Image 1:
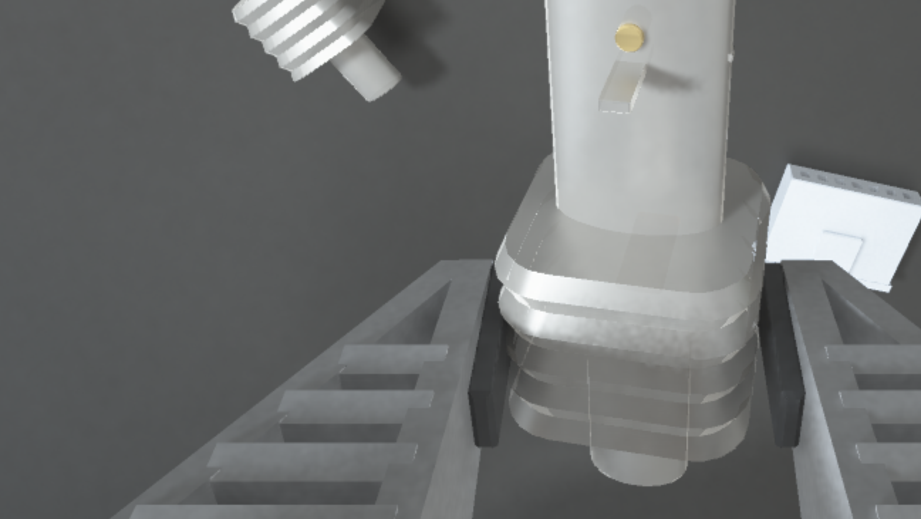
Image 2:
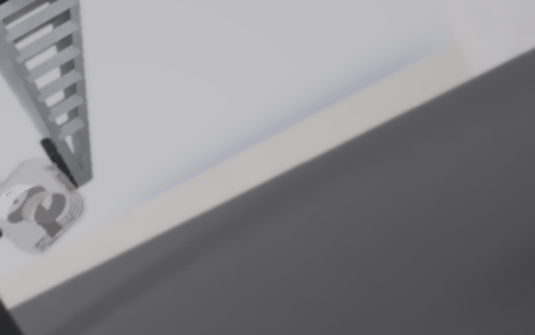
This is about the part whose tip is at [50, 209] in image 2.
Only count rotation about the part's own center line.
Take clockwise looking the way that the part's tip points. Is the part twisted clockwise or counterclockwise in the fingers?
Clockwise
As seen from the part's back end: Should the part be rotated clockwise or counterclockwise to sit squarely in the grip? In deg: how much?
Counterclockwise, 10.9°
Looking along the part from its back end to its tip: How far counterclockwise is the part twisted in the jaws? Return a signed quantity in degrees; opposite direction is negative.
-10.9
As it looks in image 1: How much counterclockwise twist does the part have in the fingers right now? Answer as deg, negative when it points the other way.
-10.9
